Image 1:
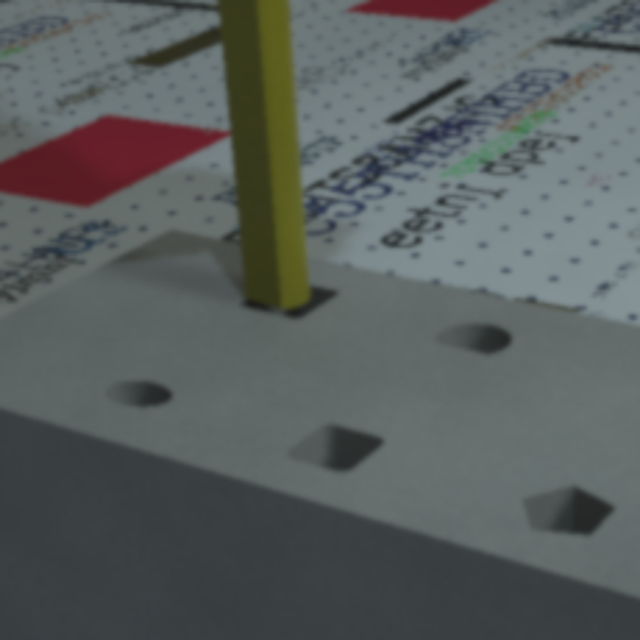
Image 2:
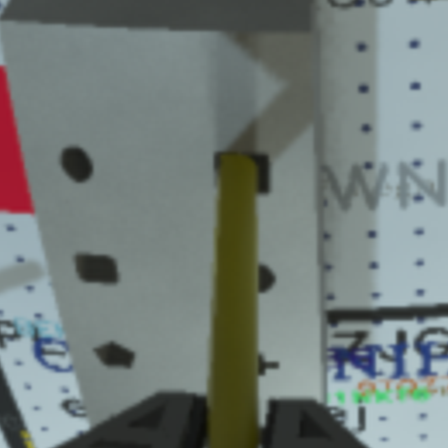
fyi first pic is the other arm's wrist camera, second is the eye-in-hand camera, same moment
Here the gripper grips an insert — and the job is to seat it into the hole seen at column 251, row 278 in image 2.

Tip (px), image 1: (277, 298)
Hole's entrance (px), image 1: (473, 339)
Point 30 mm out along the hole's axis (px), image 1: (468, 79)
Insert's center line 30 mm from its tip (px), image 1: (256, 47)
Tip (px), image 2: (233, 171)
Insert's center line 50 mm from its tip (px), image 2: (227, 393)
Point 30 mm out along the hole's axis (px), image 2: (239, 400)
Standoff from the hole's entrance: 0.4 mm
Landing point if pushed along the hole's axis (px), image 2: (233, 169)
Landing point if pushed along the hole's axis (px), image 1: (277, 302)
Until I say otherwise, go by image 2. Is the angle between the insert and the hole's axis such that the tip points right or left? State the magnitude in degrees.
Left, 4°
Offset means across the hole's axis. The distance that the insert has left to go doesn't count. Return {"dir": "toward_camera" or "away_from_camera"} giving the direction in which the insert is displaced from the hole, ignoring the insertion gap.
{"dir": "toward_camera"}
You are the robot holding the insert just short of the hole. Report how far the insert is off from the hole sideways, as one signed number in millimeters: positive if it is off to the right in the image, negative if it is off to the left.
-5.3 mm
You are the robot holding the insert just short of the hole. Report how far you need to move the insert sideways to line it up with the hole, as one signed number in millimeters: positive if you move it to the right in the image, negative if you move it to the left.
+5.3 mm
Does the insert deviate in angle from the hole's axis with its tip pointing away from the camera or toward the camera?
Away
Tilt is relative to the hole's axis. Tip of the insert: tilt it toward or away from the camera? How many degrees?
Toward, 2°
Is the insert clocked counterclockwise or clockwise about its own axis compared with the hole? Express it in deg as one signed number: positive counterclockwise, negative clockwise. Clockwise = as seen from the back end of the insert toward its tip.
-11
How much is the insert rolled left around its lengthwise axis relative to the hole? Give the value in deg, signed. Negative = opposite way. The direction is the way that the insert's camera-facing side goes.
-11
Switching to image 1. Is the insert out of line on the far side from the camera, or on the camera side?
On the far side from the camera, 14.3 mm.
